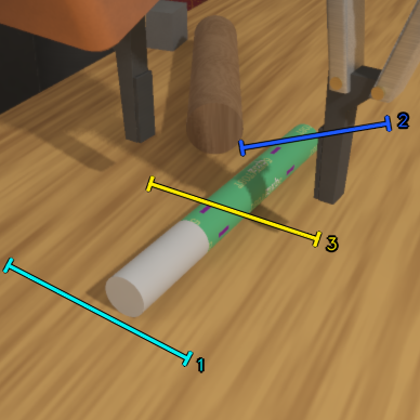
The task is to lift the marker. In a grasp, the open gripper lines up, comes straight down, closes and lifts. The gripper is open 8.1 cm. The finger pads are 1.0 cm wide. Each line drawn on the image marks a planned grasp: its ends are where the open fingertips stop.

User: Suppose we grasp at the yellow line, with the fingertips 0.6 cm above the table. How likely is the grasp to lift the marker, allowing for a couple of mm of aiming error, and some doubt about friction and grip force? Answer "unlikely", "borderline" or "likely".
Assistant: likely
